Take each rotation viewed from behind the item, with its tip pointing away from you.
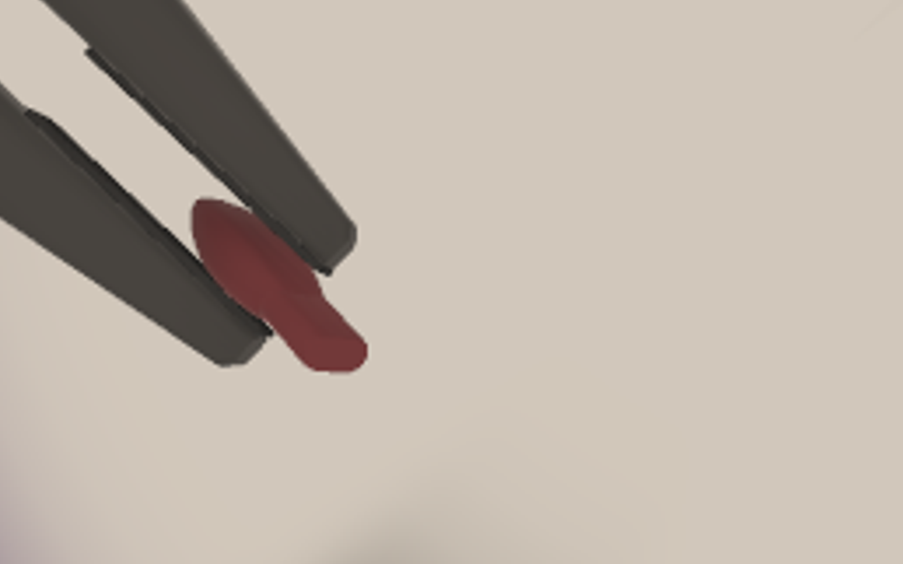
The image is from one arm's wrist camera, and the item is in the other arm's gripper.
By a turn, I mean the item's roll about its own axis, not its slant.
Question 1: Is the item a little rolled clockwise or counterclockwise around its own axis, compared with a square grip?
Clockwise

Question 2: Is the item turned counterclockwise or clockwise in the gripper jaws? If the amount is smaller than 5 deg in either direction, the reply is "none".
Clockwise
